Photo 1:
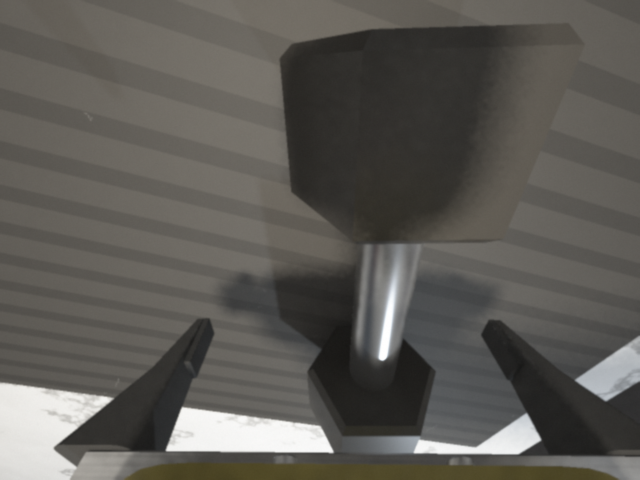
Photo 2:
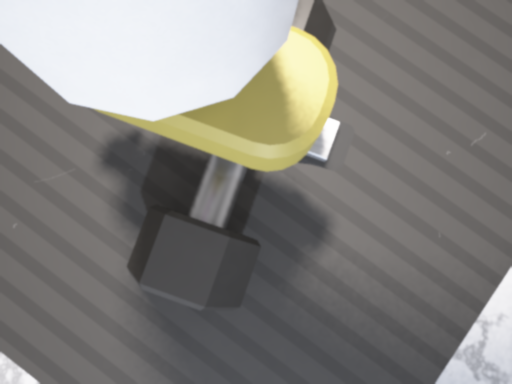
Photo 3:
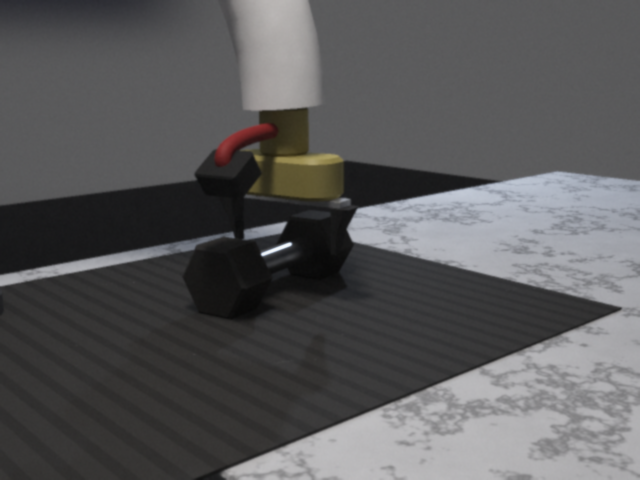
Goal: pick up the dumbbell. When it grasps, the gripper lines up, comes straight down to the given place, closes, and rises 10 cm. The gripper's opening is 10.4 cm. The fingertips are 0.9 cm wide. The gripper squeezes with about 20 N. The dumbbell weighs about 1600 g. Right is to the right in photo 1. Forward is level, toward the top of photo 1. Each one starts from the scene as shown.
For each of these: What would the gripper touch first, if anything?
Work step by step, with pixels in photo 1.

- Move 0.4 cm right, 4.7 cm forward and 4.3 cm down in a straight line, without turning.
Path of the gripper's tip: (347, 326) to (354, 168)
Height above the table: 4.6 cm to 0.3 cm
After 4.6 cm, the body of the gripper hits the dumbbell at (352, 239).
Answer: The dumbbell

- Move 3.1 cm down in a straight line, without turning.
Path of the gripper's tip: (347, 326) to (342, 273)
Height above the table: 4.6 cm to 1.5 cm
Nothing is in the way.
Answer: Nothing

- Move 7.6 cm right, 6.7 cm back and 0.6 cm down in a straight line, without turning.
Path of the gripper's tip: (347, 326) to (481, 401)
Height above the table: 4.6 cm to 4.0 cm
After 7.3 cm, a finger hits the dumbbell at (343, 421).
Answer: The dumbbell
